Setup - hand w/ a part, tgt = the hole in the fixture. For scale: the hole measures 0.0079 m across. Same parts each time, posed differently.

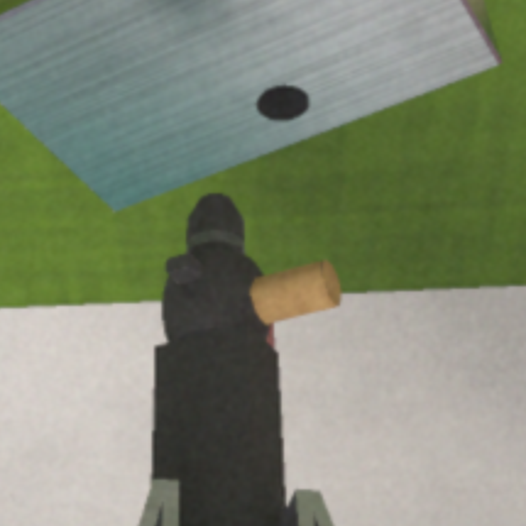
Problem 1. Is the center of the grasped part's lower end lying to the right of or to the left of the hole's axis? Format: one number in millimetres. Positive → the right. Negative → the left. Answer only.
-10
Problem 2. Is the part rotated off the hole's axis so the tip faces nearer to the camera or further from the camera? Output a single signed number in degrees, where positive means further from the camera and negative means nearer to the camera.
-4
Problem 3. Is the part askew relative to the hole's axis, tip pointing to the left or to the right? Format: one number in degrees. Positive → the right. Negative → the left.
2
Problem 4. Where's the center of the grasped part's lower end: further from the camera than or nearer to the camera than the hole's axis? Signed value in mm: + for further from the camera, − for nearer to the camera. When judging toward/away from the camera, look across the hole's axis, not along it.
-3

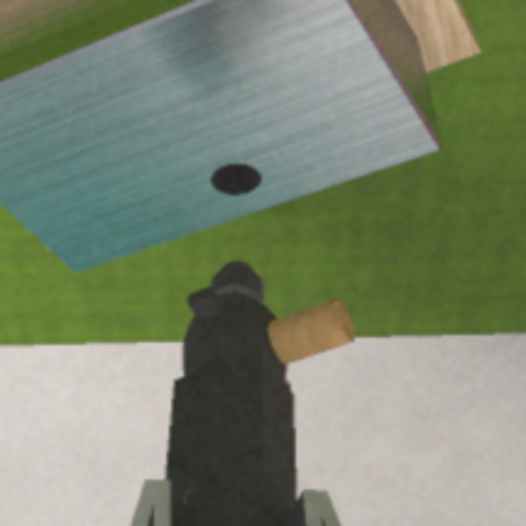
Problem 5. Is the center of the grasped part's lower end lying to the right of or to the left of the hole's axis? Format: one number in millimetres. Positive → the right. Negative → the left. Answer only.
-1
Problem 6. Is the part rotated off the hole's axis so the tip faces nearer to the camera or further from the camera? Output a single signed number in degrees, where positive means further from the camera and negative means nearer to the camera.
15
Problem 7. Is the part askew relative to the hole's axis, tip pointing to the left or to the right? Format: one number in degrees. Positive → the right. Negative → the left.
3
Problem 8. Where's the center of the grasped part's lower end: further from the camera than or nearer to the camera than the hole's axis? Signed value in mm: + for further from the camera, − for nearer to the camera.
-4

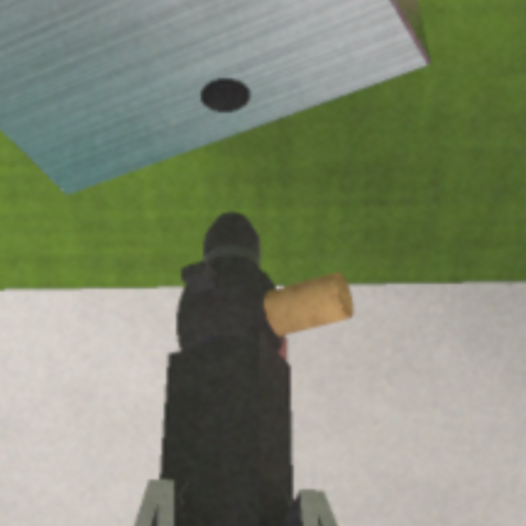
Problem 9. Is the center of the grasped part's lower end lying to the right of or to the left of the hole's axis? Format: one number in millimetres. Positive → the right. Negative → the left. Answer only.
0
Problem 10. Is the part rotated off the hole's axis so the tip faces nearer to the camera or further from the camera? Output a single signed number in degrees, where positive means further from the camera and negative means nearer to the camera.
1
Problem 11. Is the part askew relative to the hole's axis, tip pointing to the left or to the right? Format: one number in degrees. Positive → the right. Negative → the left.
3
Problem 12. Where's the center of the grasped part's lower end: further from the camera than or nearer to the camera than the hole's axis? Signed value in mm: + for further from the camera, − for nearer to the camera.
-4

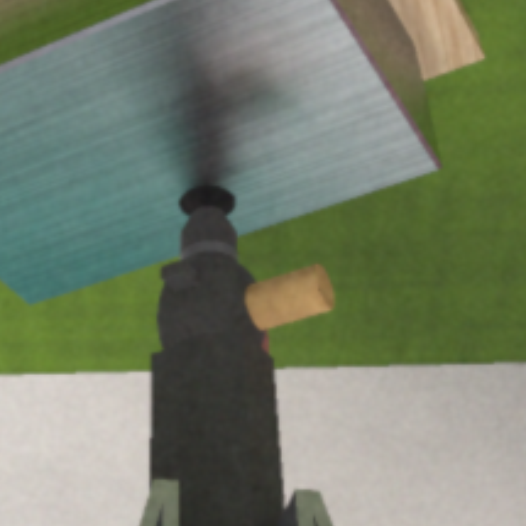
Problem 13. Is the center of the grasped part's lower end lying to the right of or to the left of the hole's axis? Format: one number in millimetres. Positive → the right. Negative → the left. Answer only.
0
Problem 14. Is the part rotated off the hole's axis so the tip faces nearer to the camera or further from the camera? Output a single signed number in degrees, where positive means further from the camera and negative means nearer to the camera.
0
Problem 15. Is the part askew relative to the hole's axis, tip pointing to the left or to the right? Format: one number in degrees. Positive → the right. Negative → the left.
0
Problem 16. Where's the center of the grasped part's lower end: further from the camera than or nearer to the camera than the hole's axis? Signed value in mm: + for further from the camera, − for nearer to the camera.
0
